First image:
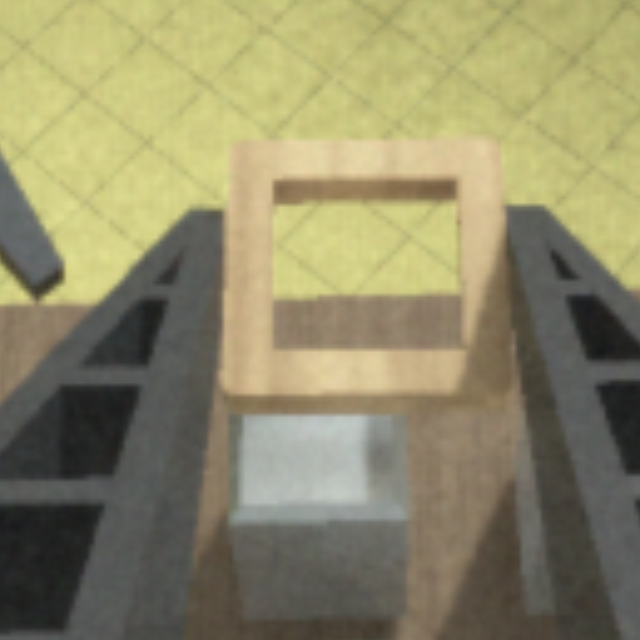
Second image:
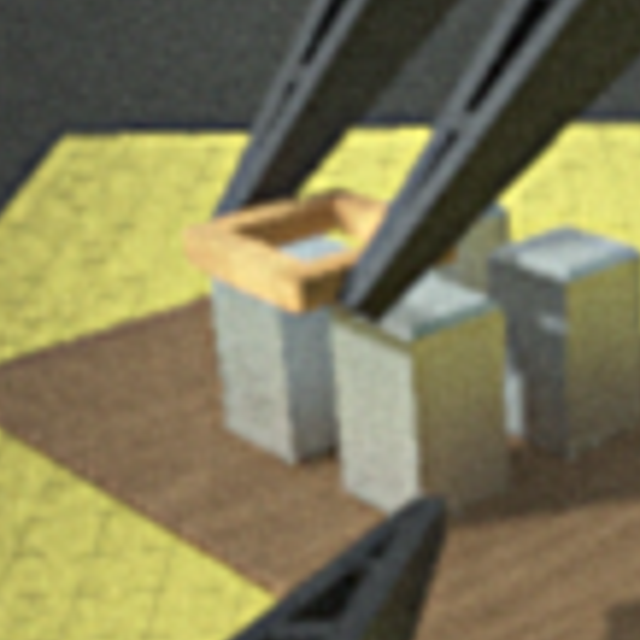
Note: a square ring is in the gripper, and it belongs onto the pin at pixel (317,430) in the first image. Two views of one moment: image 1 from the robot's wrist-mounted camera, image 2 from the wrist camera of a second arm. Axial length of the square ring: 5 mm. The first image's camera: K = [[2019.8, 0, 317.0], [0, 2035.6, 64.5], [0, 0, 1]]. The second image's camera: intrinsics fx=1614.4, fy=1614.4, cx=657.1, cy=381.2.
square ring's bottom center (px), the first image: x=366, y=285
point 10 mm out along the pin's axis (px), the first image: x=314, y=385
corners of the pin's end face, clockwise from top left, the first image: x=242, y=362, x=390, y=358, x=395, y=501, x=241, y=504
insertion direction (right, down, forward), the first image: [0.03, 0.54, 0.84]
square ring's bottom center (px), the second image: x=323, y=263
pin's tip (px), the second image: x=416, y=299
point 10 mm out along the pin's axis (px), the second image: x=412, y=228
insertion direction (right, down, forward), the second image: [-0.01, 0.91, 0.42]
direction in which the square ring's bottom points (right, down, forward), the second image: [-0.01, 0.91, 0.42]
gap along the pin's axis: 6.9 mm
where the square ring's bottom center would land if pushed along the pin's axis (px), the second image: x=327, y=312
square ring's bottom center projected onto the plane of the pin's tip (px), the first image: x=366, y=318
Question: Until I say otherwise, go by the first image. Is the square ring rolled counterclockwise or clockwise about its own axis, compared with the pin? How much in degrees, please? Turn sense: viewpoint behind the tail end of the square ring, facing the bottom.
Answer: 1° clockwise
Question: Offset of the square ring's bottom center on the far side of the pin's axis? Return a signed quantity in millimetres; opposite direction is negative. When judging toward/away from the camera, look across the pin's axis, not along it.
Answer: 11.0
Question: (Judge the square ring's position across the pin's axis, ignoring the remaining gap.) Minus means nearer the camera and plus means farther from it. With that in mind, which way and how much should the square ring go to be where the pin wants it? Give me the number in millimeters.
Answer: -11.0 mm
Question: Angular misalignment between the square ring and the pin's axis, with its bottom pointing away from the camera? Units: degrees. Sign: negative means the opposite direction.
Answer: 0
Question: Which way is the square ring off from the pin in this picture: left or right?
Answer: right
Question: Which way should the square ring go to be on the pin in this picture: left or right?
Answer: left
